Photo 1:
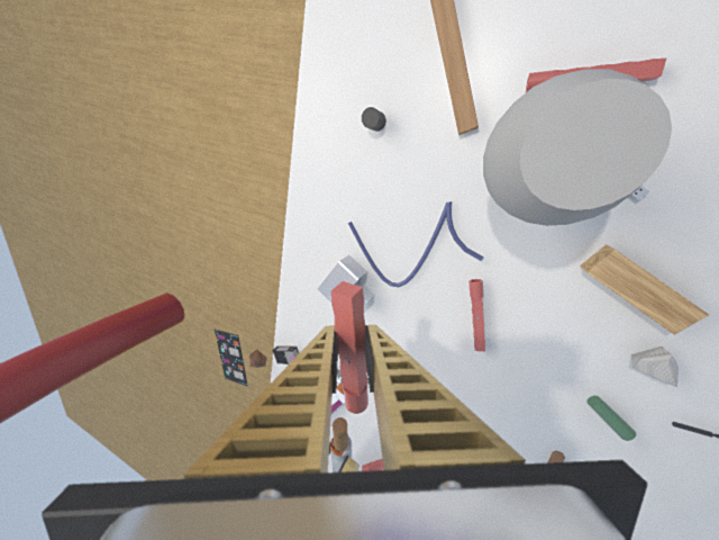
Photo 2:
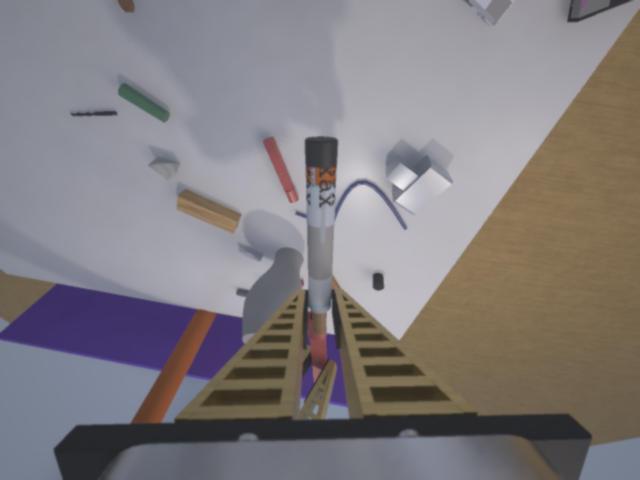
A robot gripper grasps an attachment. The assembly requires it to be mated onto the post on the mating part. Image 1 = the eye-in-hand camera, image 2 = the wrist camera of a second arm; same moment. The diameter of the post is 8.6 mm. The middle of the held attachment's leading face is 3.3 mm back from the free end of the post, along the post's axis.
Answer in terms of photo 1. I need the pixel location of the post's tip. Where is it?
(339, 424)
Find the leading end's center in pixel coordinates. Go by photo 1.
(356, 402)
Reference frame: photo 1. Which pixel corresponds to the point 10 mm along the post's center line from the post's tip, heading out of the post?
(339, 414)
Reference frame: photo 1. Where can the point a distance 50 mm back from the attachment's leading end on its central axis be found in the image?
(351, 341)
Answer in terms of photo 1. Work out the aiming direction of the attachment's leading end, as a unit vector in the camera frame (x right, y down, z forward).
[0.05, 0.85, 0.52]
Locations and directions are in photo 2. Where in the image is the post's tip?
(319, 329)
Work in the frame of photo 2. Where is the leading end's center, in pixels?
(316, 315)
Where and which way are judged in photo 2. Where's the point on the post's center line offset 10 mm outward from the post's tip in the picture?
(319, 340)
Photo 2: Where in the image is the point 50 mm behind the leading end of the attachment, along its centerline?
(319, 361)
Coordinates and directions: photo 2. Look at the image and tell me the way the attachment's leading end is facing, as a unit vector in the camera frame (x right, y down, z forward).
[-0.04, -0.87, -0.50]
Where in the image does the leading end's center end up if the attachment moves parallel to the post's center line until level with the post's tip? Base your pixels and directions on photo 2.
(316, 312)
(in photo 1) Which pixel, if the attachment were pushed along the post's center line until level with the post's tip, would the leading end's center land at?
(356, 406)
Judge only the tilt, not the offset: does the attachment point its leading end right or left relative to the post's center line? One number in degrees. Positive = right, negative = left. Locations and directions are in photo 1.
+2.9
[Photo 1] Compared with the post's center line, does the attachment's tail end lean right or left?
left
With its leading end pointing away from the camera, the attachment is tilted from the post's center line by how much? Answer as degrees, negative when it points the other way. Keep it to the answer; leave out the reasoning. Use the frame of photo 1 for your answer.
-1.1
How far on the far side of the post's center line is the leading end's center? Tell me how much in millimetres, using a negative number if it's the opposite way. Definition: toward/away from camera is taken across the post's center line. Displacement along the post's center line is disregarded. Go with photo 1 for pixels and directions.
+10.4
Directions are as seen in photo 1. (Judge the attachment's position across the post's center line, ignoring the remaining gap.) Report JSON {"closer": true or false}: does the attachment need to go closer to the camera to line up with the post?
{"closer": true}
